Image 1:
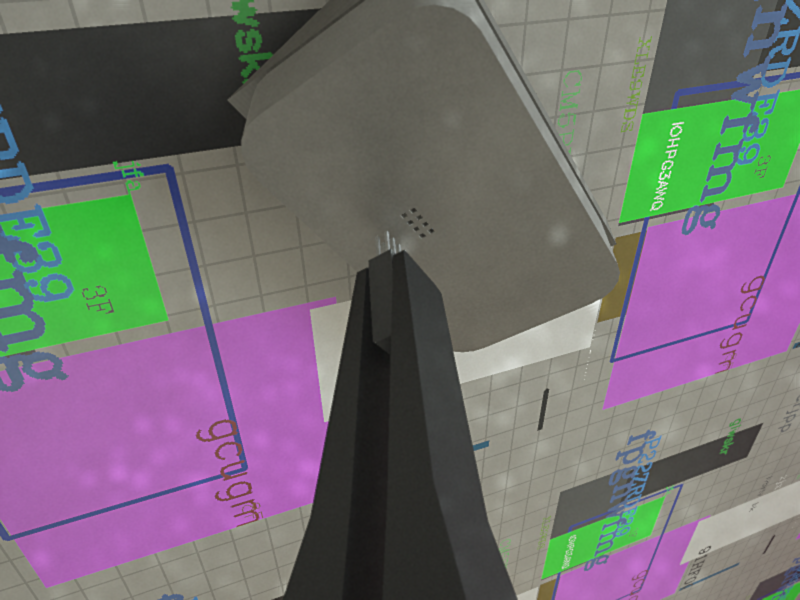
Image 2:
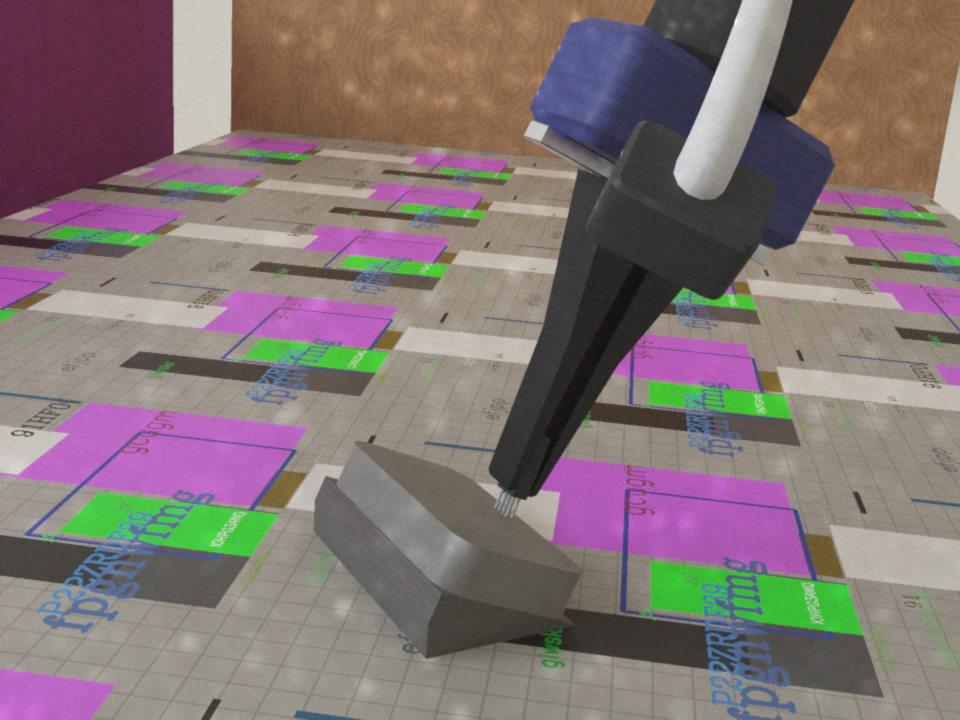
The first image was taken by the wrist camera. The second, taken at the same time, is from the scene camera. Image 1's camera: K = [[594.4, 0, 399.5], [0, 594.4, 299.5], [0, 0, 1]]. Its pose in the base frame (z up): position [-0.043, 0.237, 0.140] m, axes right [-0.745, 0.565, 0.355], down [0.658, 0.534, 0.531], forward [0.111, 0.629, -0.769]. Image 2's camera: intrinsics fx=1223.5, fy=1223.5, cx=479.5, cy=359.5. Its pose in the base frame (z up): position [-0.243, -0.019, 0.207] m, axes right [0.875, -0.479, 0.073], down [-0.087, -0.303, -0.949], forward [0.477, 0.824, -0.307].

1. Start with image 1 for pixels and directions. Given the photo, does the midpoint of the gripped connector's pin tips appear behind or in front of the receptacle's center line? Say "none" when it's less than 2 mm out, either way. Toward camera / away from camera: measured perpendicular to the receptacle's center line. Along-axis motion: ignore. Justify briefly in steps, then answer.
Image 1: tip at (390, 244), receptacle at (418, 223)
Image 2: tip at (503, 513), receptacle at (484, 513)
Let g be the gap along the axis, d the offset away from image 1's camera, and s the offset to the right in image 1
s ≈ -6.6 mm
In image 1 it looks 4.2 mm out along the axis: 0.66 g + 0.75 d + 0.03 s = 4.2
In image 2 it looks 2.8 mm out along the axis: 0.98 g + 0.21 d - 0.02 s = 2.8
Solving: g = 1.8 mm, d = 4.3 mm
=> behind
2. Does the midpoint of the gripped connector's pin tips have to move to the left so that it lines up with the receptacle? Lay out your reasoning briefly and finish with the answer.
Tip at (390, 244), receptacle at (418, 223)
Gap along the axis ≈ 1.8 mm
Pushed straight in, it lands at (390, 238)
Its miss has a component of 28.1 px to the left
Scale that way ≈ 4.24 px/mm
Offset = 28.1 / 4.24 = 6.6 mm
=> no
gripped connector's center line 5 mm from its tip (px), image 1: (392, 259)
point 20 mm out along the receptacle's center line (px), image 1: (423, 286)
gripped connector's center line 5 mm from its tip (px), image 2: (508, 500)
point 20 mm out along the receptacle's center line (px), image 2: (507, 461)
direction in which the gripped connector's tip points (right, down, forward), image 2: [-0.37, 0.93, 0.08]
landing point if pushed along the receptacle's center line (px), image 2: (501, 517)
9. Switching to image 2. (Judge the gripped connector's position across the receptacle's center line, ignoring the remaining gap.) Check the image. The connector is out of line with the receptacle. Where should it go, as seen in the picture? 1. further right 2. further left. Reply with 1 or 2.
2
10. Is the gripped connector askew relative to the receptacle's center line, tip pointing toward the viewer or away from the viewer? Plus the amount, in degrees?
toward, 1°
